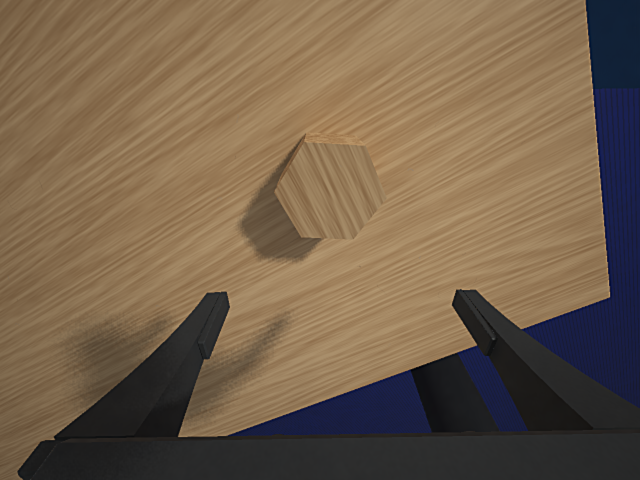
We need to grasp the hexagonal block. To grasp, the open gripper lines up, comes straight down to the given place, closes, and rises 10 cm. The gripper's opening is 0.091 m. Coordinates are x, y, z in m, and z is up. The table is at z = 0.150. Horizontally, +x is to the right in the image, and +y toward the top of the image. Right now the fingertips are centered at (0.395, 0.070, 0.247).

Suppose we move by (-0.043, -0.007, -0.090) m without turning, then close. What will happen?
A finger hits the hexagonal block on the way in.

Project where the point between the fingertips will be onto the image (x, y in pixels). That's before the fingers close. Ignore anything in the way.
(270, 221)
